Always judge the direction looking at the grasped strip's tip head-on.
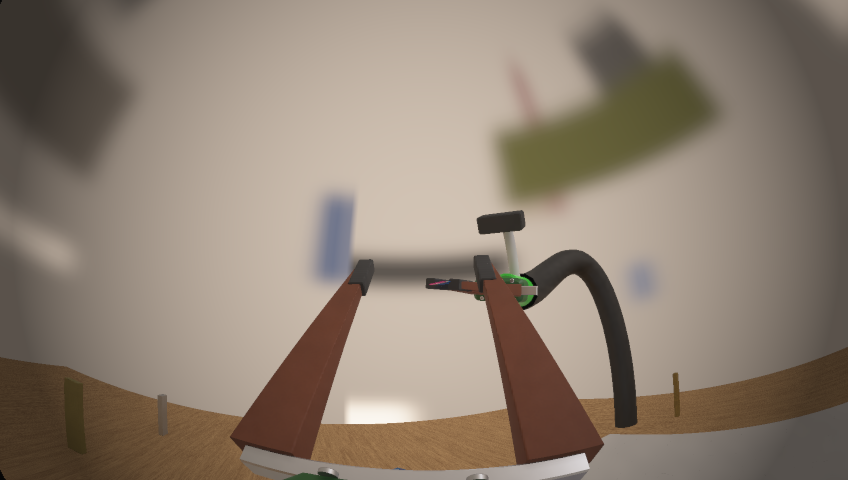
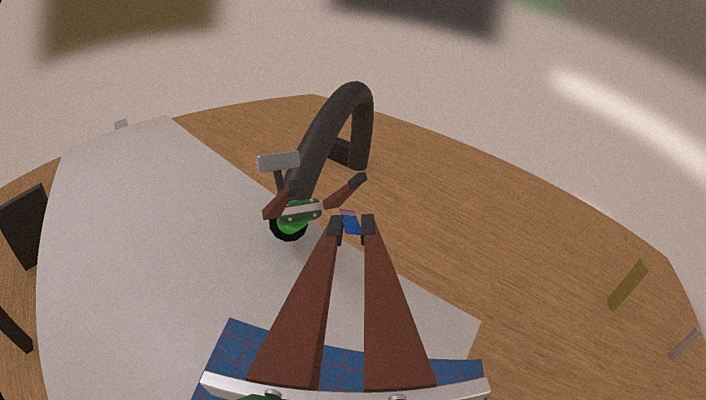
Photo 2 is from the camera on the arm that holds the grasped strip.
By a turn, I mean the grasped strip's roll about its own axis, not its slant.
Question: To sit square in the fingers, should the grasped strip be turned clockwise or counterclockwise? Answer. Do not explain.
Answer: clockwise
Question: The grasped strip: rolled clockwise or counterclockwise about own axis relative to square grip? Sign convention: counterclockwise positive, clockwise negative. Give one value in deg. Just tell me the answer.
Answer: 14
